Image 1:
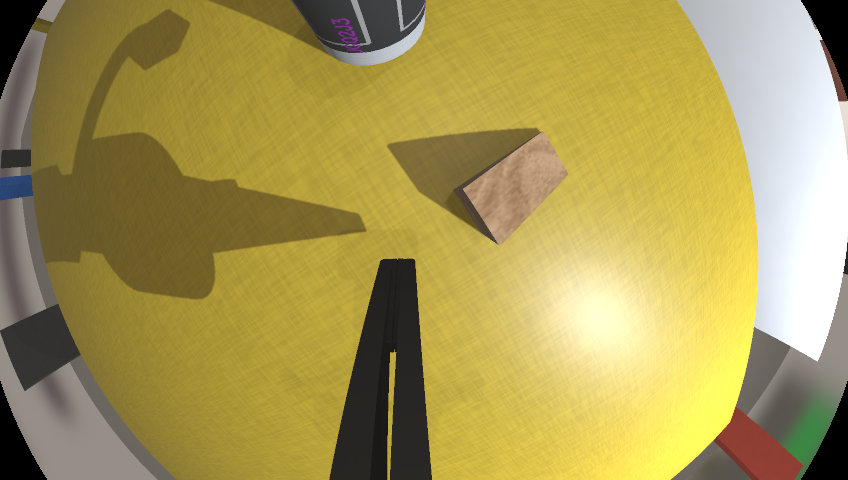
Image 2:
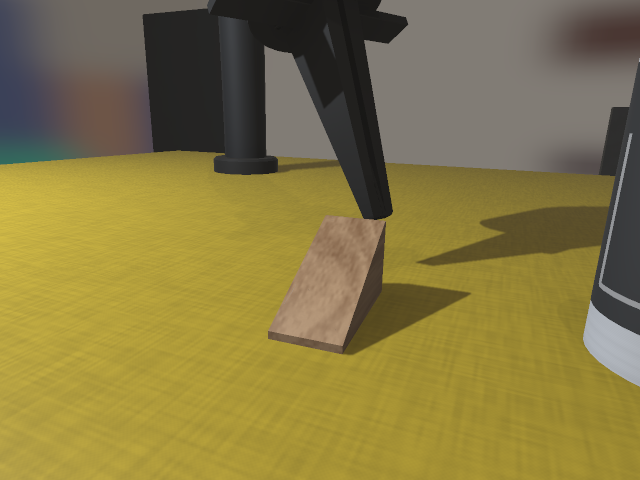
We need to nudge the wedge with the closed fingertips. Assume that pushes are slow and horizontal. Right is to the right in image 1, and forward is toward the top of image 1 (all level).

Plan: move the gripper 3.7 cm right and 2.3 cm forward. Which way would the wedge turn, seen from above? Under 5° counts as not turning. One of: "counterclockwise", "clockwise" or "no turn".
no turn

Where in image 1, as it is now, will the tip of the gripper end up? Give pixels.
[487, 208]

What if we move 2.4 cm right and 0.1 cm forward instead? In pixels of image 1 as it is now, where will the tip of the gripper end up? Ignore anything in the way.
[456, 261]
